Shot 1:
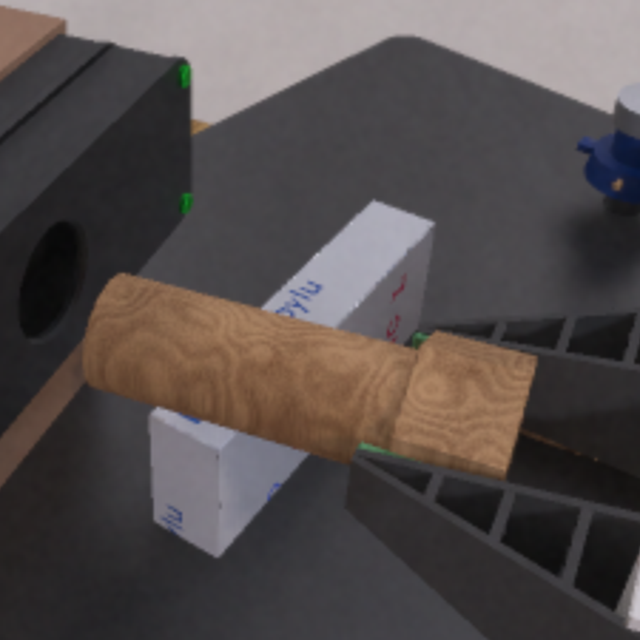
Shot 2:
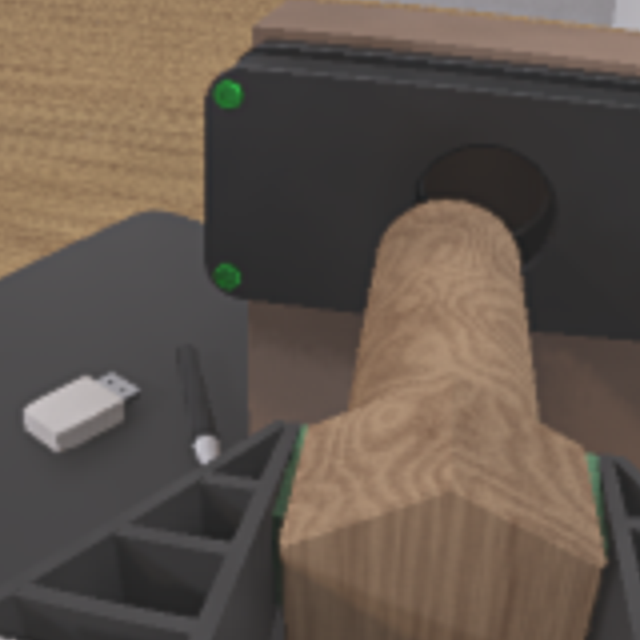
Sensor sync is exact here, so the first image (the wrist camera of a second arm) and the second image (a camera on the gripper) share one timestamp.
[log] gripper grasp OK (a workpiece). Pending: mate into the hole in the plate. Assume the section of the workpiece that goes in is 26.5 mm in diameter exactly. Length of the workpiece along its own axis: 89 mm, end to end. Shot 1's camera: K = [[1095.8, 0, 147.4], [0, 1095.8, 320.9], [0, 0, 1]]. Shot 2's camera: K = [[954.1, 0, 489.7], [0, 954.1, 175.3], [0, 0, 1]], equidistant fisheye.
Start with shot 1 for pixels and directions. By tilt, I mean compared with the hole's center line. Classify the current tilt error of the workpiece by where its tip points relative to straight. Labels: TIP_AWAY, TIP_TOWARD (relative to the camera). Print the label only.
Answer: TIP_TOWARD
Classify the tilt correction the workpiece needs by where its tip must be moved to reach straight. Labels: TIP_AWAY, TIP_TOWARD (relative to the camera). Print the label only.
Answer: TIP_AWAY
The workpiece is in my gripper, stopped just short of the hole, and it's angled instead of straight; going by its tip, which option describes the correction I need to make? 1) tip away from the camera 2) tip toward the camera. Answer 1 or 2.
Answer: 1
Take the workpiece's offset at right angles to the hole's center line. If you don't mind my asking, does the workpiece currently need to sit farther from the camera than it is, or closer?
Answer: farther
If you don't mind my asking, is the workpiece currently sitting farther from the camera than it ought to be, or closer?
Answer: closer
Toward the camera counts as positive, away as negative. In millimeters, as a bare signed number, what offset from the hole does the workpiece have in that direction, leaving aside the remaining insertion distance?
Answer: 1.4
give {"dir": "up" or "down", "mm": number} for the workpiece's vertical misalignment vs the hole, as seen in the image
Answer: {"dir": "down", "mm": 6.8}
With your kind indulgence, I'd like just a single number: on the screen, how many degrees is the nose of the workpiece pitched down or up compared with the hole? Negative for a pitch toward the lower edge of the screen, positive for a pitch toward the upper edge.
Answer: -2°
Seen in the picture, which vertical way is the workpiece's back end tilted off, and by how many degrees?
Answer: Up, 2°
